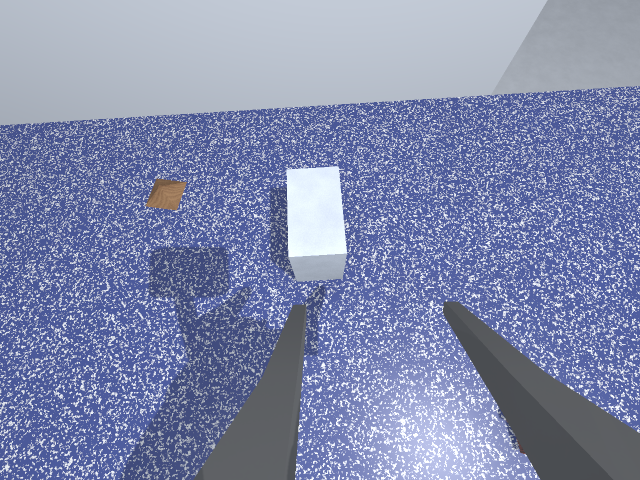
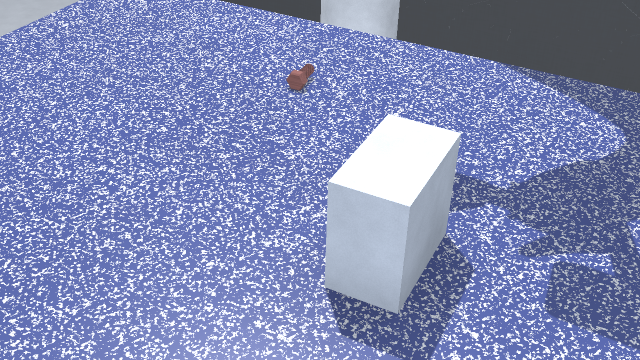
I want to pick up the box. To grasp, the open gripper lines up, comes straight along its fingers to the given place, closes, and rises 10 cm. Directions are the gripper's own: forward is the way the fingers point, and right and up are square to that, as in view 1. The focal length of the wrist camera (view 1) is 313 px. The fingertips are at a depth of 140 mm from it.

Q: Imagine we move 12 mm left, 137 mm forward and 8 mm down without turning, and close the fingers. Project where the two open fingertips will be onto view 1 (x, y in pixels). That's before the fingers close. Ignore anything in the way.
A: (300, 237) and (370, 235)

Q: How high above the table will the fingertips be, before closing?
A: 60 mm

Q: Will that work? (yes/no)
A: no
